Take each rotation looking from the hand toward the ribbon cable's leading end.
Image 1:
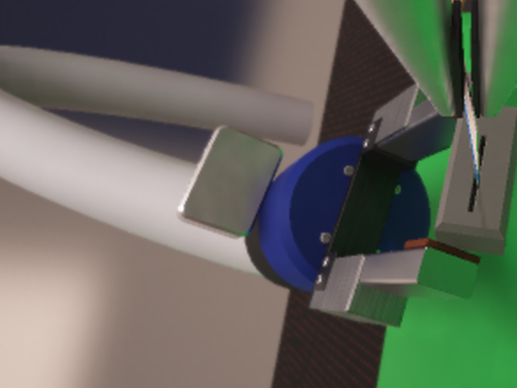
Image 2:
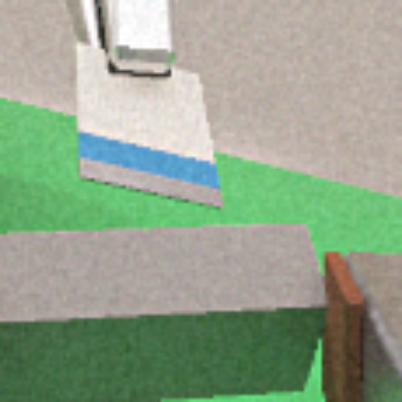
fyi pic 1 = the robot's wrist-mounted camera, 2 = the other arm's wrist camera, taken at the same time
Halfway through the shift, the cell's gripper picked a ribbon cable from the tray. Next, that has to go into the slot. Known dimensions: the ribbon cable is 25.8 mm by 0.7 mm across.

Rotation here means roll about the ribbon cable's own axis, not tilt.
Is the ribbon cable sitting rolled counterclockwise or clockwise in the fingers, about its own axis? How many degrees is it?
counterclockwise, 11 degrees
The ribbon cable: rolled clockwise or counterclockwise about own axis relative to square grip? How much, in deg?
counterclockwise, 11 degrees
